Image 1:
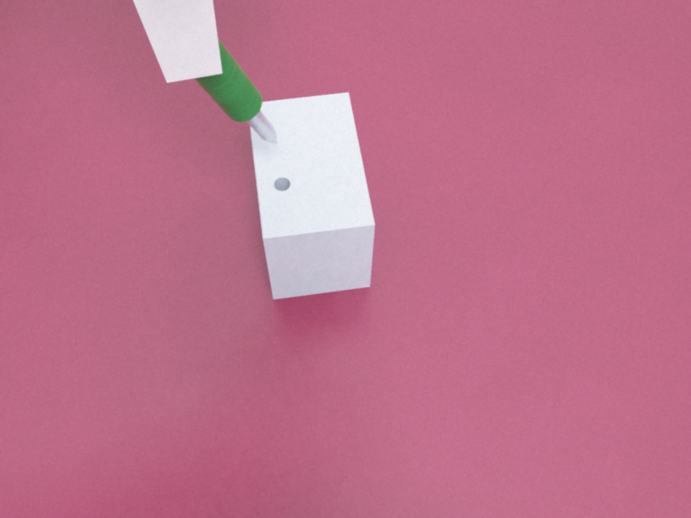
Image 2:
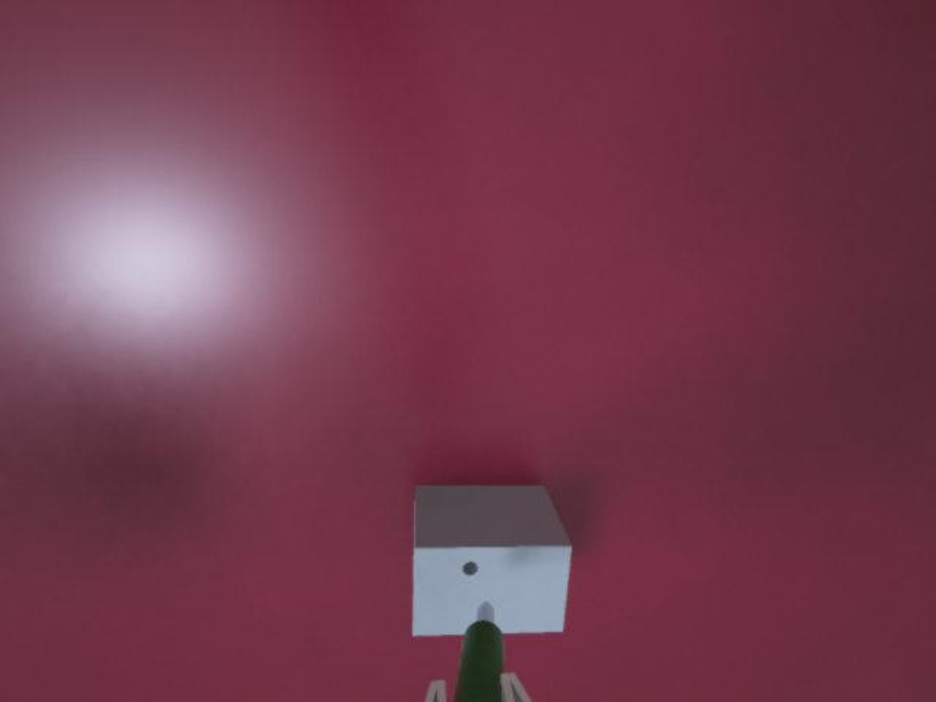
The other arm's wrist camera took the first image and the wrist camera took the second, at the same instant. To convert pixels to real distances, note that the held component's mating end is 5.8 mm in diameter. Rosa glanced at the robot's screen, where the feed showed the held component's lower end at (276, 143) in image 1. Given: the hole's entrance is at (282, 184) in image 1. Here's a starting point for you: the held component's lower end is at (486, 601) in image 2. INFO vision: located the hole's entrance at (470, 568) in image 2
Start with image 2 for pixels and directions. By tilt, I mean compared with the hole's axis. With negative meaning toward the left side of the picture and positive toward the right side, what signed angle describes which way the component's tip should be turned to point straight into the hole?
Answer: -6°
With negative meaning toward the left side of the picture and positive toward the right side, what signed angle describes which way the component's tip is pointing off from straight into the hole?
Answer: +6°
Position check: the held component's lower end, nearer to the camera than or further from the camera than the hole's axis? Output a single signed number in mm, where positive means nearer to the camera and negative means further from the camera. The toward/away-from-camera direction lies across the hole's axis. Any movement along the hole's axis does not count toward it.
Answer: -0.6
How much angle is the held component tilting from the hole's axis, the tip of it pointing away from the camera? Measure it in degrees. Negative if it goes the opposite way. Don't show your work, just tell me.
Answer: +19
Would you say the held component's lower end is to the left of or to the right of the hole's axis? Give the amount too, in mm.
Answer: 4.0 mm right
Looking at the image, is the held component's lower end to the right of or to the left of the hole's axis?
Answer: Right
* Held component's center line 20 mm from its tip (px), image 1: (255, 117)
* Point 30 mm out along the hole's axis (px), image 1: (276, 132)
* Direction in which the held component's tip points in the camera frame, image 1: [0.26, 0.27, 0.93]
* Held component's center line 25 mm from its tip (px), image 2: (484, 634)
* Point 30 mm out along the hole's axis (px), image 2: (478, 625)
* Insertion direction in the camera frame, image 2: [-0.09, -0.24, 0.97]
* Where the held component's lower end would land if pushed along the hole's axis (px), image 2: (480, 568)
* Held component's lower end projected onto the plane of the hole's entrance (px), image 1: (280, 175)
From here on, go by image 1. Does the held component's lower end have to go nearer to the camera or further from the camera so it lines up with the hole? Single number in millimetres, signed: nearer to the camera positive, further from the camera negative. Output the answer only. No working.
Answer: +4.1
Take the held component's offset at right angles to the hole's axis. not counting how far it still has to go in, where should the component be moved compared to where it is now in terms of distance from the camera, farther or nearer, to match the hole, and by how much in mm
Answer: nearer, 4.1 mm
